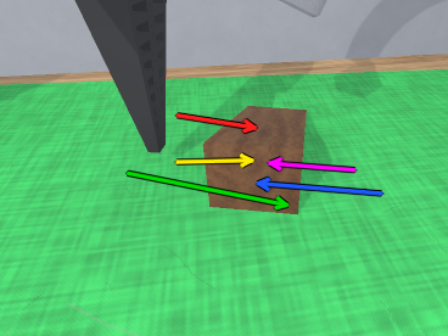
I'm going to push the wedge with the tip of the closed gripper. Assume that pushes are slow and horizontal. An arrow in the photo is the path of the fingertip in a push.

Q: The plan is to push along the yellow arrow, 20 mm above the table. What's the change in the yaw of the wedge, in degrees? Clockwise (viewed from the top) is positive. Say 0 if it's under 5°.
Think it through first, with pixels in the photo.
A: The push goes from (177, 161) to (251, 160).
In the photo, it goes mostly right.
The center of mass is at (264, 147). Projected to the push's height, it's at (264, 136).
The push's line passes below the center of mass.
Pushing right, below the center of mass, turns it counterclockwise.
Answer: -17
